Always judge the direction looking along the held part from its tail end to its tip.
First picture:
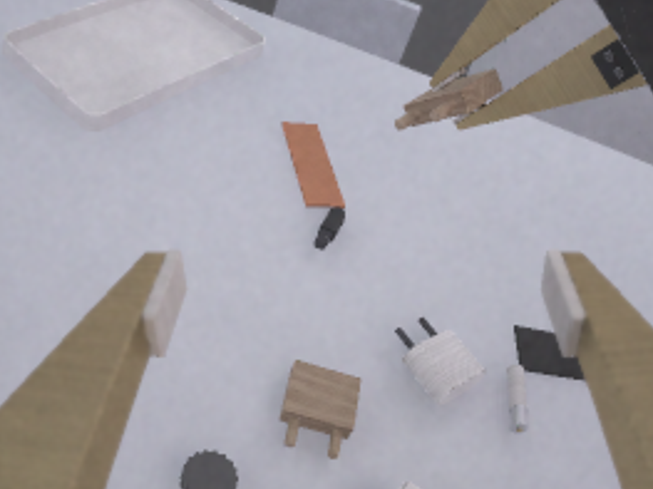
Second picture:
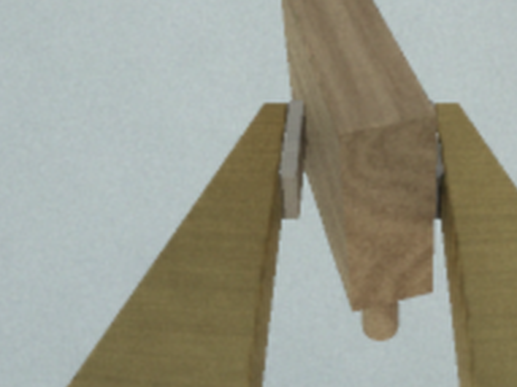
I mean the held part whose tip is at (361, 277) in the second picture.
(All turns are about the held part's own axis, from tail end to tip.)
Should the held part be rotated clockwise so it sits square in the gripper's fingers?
Yes
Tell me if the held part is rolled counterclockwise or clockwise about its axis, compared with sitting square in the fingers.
Counterclockwise
